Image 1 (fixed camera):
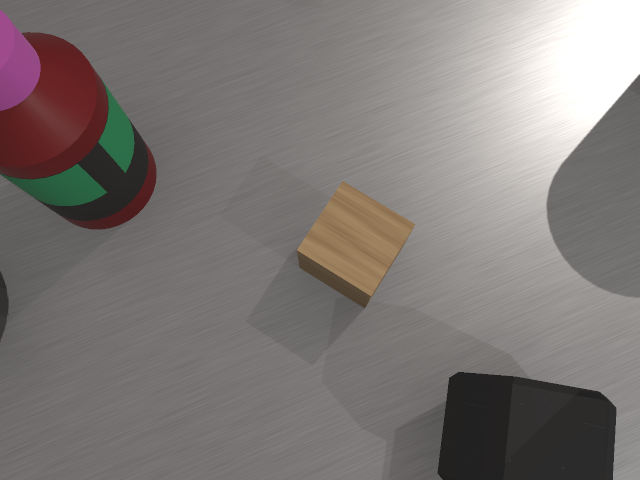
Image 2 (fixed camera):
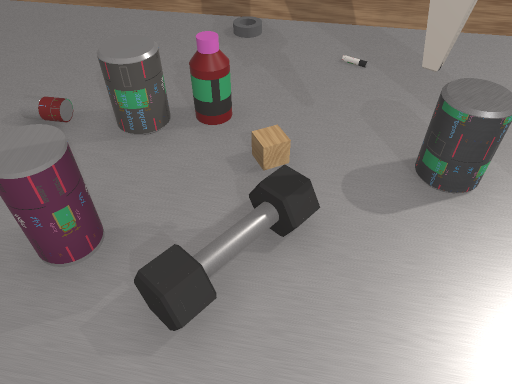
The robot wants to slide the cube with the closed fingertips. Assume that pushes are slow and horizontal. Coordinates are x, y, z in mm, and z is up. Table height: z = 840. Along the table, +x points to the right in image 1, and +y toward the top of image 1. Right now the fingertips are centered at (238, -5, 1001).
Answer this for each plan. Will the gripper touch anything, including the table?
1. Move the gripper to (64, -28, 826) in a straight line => Yes
